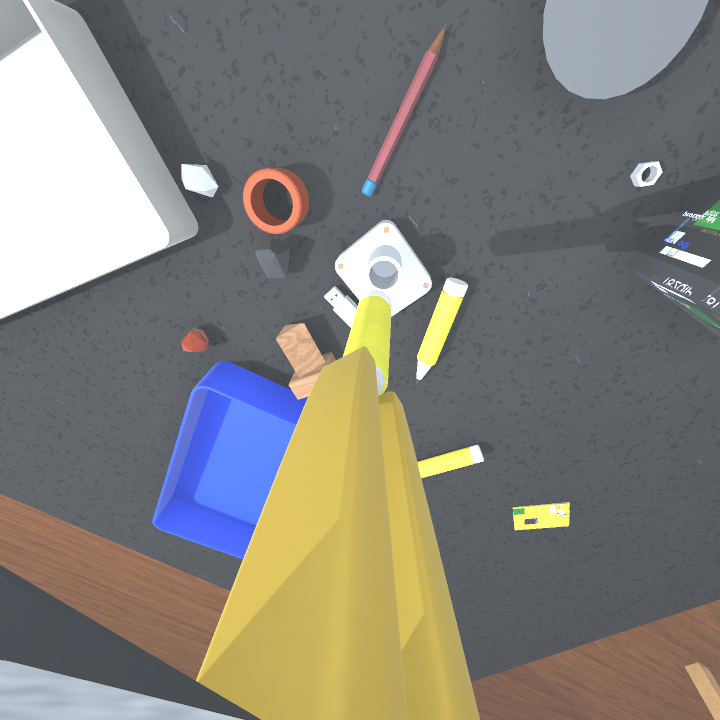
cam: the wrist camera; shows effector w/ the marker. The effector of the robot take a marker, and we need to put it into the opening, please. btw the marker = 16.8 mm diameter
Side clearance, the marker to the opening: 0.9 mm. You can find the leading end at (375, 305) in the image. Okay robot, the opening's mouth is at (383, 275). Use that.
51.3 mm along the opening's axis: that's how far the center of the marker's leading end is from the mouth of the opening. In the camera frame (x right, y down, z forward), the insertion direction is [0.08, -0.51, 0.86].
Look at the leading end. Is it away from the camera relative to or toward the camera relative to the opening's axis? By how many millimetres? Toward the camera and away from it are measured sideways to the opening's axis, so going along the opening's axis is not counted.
away, 1 mm
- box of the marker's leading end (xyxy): [360, 291, 389, 318]
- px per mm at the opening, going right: 1.6
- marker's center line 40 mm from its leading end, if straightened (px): (369, 341)
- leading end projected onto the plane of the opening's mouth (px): (379, 275)
